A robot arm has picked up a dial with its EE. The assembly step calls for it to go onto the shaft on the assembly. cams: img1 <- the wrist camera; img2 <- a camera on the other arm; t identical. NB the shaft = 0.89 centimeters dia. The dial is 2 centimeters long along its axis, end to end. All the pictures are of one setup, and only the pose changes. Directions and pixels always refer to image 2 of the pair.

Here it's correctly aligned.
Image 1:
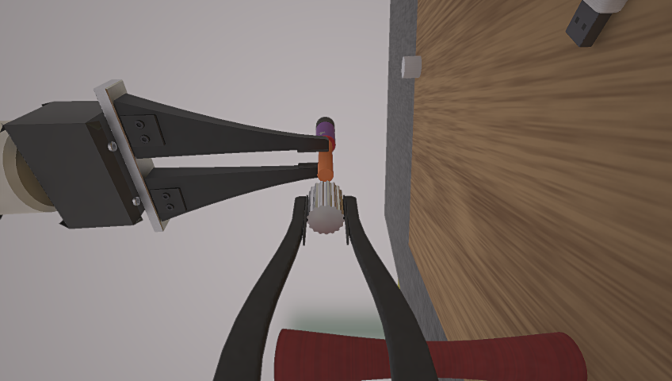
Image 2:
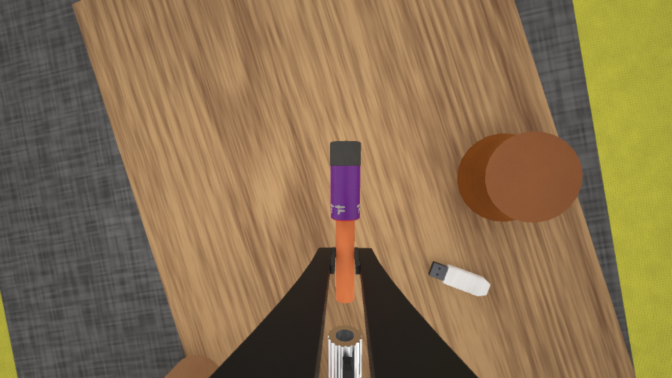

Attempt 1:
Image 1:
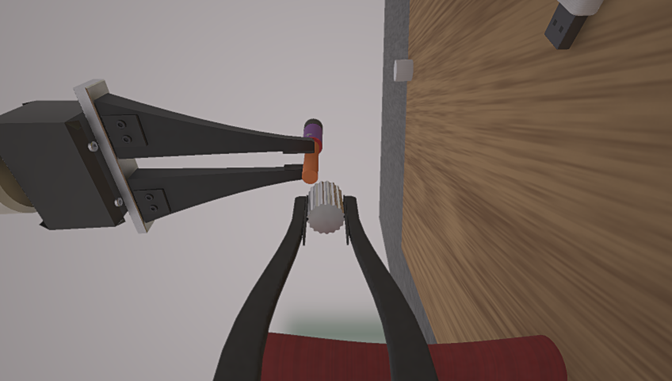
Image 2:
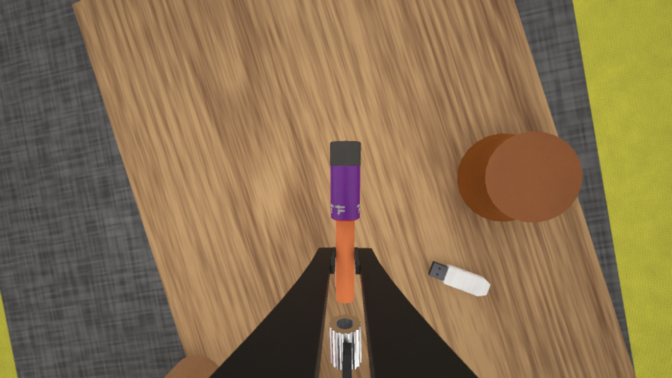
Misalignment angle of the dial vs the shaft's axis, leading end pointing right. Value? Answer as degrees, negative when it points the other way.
-1.6
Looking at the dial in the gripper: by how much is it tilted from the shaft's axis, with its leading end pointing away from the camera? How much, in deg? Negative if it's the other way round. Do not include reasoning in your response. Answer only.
-0.9
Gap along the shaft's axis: 18 mm

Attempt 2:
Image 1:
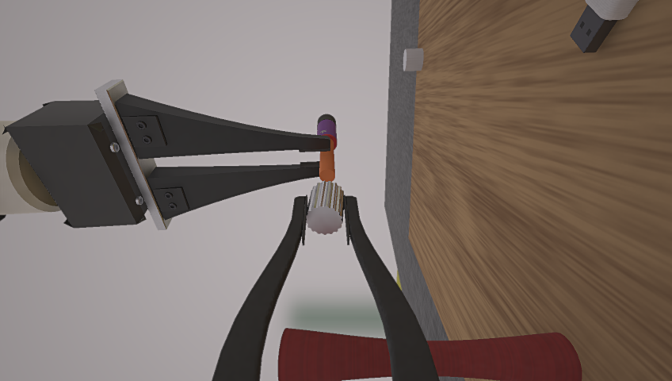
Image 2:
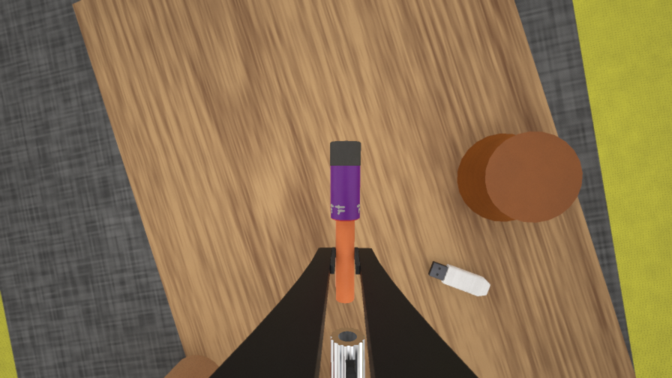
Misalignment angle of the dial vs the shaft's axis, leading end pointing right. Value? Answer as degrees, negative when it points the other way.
-0.4
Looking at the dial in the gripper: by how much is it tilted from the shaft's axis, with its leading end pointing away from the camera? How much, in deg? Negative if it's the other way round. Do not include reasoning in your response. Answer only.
+5.1
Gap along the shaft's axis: 20 mm
